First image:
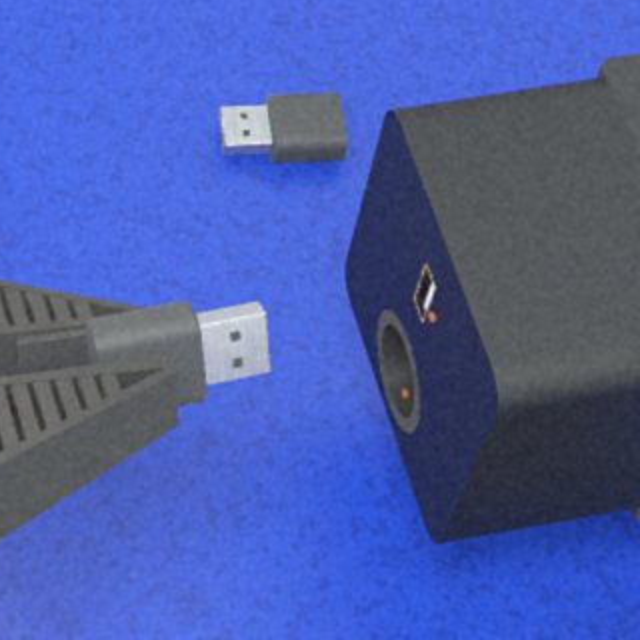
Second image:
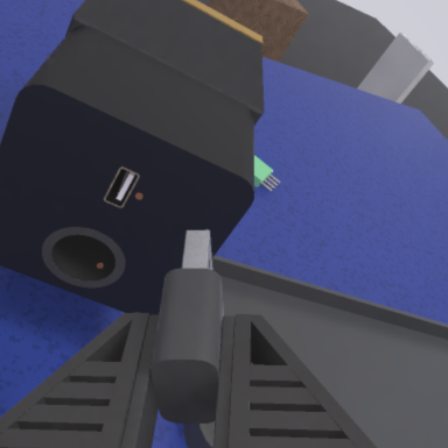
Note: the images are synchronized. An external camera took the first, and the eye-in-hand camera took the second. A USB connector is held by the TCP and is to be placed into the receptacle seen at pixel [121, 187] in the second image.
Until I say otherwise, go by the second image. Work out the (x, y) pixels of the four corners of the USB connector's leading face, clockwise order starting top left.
[186, 229], [209, 229], [213, 272], [191, 273]
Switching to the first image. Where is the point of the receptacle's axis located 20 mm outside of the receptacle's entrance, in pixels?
[321, 309]
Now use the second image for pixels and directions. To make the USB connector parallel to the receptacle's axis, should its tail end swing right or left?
left
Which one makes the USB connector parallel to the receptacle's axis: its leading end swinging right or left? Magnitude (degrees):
right, 2°
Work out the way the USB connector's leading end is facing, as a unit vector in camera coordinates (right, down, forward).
[0.02, -0.60, 0.80]
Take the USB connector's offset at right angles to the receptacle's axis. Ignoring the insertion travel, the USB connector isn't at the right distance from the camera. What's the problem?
It's too close to the camera.
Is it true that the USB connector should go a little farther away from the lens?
Yes
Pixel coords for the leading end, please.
[200, 251]
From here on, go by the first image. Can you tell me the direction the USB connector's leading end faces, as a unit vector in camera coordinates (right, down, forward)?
[0.98, -0.19, 0.10]
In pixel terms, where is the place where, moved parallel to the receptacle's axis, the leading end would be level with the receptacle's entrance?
[475, 301]
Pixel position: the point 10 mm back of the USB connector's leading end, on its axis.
[209, 348]
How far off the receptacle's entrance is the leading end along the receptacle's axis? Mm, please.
37.8 mm
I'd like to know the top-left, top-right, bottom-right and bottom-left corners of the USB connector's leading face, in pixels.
[258, 300], [266, 312], [271, 372], [263, 359]
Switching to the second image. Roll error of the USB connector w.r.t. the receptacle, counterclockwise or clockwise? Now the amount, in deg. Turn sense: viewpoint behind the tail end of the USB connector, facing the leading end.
counterclockwise, 30°
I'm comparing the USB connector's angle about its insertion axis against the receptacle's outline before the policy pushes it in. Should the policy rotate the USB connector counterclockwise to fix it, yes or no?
No.
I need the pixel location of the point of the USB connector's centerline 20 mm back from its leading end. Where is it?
[192, 337]
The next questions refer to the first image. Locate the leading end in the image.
[265, 336]
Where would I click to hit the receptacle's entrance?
[424, 293]
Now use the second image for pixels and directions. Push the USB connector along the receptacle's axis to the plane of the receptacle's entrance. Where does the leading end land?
[212, 150]
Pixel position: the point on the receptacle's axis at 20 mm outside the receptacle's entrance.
[104, 237]
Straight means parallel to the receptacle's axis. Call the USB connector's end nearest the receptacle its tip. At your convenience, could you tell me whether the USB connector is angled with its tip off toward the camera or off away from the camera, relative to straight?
Toward
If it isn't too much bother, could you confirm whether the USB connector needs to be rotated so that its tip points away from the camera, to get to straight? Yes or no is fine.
Yes
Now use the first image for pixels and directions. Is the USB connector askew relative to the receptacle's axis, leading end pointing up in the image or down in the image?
up
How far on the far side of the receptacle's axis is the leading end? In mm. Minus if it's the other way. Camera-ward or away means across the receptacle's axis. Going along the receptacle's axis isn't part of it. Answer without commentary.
-27.7
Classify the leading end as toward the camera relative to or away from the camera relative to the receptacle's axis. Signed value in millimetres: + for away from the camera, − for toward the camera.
-27.7
